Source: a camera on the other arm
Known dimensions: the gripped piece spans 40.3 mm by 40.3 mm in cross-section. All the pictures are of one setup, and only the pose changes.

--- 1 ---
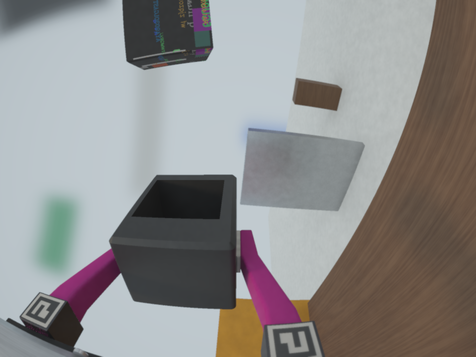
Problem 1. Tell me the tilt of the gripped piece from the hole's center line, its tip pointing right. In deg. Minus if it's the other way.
5
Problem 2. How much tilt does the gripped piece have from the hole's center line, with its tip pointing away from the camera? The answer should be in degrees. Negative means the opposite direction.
-3
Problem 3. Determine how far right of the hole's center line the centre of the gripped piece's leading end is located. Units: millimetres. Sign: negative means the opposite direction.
-0.3
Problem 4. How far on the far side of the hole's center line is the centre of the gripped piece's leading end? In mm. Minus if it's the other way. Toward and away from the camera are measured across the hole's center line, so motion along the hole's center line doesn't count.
17.6
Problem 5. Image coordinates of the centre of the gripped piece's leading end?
(172, 60)
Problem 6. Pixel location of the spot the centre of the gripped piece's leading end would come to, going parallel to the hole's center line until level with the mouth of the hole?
(180, 183)

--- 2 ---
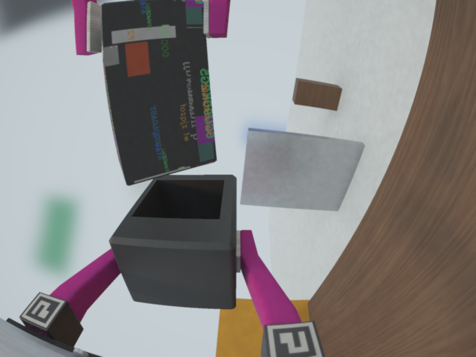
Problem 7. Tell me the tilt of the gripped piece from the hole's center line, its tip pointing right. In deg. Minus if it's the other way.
3
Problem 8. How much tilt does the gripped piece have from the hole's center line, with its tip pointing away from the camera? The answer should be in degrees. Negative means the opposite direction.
-1
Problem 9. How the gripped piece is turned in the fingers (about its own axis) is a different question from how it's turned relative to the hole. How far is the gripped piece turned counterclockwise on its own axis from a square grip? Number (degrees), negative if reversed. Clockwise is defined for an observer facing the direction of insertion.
32
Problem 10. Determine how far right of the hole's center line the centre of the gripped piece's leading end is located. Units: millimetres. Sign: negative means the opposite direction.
-8.4
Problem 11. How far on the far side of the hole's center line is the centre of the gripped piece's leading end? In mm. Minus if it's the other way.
-3.5
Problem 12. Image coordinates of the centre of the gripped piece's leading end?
(162, 161)
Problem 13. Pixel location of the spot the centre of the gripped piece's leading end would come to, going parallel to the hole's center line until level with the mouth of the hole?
(167, 201)

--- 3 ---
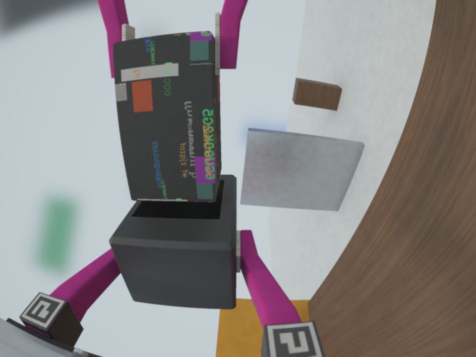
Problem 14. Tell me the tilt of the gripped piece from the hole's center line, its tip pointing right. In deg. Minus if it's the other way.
0
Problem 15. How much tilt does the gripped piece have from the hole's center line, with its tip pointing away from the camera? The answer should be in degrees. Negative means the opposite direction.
0
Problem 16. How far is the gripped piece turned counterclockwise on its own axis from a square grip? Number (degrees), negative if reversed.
0
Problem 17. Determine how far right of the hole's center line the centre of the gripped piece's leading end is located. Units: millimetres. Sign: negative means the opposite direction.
0.0
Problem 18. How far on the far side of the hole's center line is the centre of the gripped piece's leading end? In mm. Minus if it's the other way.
0.0
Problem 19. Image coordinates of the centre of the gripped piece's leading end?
(181, 183)
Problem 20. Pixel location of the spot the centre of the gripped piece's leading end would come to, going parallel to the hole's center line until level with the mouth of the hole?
(182, 196)

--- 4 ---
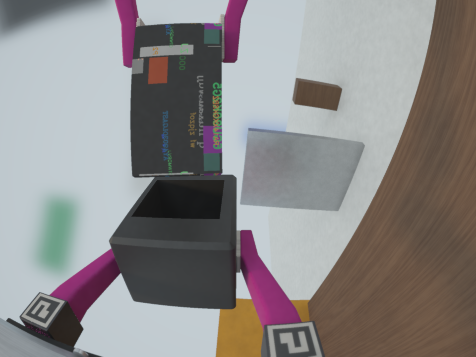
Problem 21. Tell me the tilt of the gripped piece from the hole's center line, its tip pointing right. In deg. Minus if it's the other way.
-3
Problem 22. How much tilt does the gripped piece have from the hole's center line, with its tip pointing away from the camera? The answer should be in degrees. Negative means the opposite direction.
-15
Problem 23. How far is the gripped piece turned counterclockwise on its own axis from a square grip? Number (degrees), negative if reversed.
0
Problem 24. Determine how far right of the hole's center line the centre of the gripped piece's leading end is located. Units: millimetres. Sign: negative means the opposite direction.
0.3
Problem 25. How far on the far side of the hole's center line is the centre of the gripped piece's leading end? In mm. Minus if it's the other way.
0.9
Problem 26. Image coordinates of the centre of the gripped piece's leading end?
(180, 171)
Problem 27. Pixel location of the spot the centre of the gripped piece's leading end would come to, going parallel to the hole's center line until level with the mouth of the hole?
(182, 195)

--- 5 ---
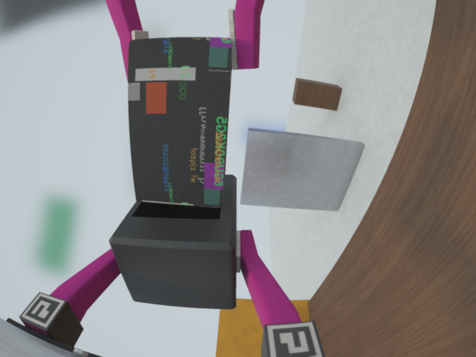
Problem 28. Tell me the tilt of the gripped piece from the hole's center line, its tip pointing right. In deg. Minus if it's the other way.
-4
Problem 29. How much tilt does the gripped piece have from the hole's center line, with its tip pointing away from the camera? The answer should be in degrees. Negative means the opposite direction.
1
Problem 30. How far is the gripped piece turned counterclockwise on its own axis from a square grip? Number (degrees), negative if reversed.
17
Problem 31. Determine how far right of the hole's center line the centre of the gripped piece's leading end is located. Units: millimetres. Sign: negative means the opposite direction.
2.2
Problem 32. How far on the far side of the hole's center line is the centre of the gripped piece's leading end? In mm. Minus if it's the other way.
-0.9
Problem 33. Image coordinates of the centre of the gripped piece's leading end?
(185, 186)
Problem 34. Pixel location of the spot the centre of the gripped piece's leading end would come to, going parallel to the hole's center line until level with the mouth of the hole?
(186, 196)
